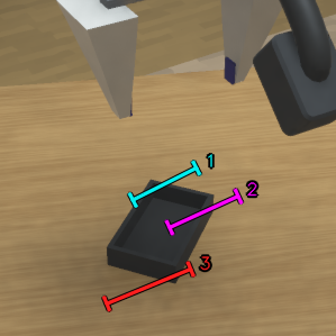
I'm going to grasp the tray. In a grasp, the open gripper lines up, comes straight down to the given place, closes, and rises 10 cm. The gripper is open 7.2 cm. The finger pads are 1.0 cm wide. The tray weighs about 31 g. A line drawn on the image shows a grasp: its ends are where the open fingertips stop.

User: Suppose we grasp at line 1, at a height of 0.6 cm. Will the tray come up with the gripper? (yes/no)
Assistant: no
